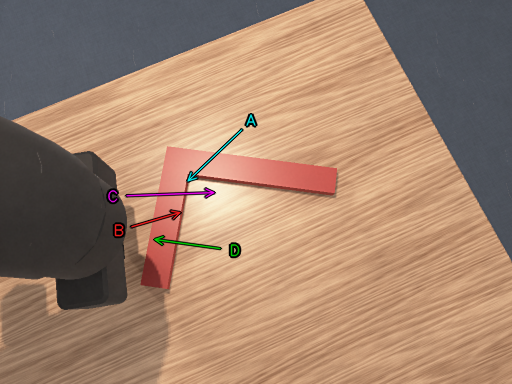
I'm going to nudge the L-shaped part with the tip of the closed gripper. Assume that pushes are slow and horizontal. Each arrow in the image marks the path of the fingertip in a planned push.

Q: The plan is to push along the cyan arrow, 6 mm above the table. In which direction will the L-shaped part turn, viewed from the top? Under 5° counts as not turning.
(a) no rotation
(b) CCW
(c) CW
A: b
